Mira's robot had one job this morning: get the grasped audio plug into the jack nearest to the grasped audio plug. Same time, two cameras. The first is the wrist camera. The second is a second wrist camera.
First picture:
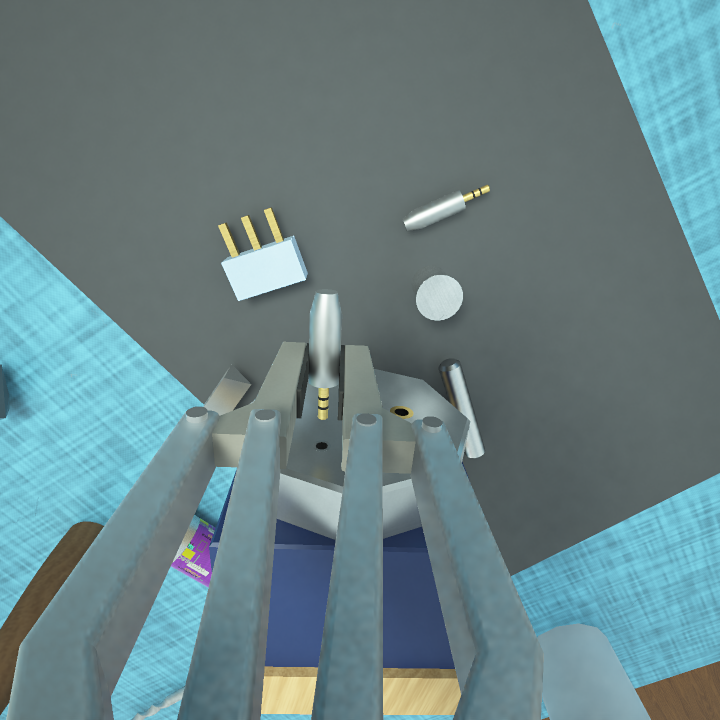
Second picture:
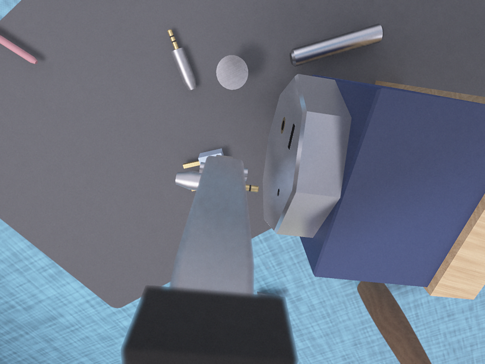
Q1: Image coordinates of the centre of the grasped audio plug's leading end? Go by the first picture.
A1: [322, 418]

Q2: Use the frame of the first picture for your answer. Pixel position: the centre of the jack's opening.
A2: [321, 445]

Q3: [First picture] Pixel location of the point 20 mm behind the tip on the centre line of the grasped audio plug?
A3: [324, 364]

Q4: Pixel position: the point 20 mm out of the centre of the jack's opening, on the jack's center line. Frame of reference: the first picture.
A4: [323, 396]

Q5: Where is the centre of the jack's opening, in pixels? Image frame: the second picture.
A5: [278, 192]

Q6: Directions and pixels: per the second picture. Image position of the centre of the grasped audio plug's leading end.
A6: [258, 189]

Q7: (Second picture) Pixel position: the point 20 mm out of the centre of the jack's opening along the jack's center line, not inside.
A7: [241, 187]

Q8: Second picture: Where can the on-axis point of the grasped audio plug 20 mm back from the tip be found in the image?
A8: [221, 184]

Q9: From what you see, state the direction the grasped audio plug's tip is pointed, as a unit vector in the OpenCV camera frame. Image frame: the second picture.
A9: [0.99, 0.13, 0.05]

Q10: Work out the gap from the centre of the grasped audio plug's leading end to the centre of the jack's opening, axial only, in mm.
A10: 10.9

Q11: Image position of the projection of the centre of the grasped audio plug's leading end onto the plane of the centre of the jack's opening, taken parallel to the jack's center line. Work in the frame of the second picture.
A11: [278, 191]

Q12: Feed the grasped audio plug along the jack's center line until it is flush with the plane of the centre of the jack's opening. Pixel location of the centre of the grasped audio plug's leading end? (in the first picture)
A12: [321, 444]

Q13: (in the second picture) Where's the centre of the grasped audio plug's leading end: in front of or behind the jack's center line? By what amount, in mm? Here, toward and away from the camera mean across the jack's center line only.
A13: 0.7 mm behind

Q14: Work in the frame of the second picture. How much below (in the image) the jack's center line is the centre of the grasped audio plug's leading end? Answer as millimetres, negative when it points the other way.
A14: -0.3

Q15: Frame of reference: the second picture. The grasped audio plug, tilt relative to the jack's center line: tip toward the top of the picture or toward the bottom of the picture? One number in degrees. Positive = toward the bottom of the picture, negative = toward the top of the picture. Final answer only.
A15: 1

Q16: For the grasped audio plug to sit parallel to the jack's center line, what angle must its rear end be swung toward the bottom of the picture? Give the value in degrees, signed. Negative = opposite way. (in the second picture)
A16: 1

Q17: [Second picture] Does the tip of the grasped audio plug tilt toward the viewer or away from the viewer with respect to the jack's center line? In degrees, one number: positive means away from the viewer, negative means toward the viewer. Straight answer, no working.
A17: -2

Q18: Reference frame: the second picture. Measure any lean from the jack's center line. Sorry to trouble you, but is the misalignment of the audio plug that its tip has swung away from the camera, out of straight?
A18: No

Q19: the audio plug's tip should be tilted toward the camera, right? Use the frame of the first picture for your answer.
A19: no

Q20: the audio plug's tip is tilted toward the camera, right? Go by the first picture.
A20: yes

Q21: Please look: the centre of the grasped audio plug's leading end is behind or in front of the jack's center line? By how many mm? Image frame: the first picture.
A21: 0.8 mm behind
